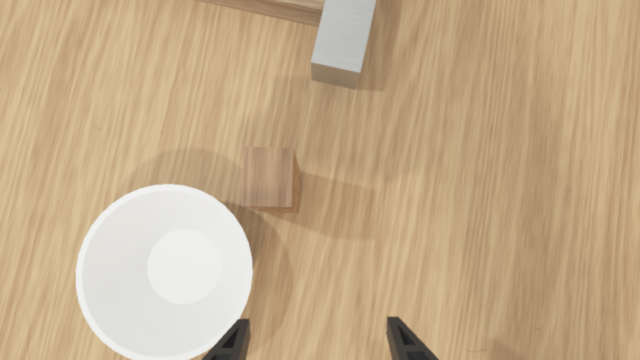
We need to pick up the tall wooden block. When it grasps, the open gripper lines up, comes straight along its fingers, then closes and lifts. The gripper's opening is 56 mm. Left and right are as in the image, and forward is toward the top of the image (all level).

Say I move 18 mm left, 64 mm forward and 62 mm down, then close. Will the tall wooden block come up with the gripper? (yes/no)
yes
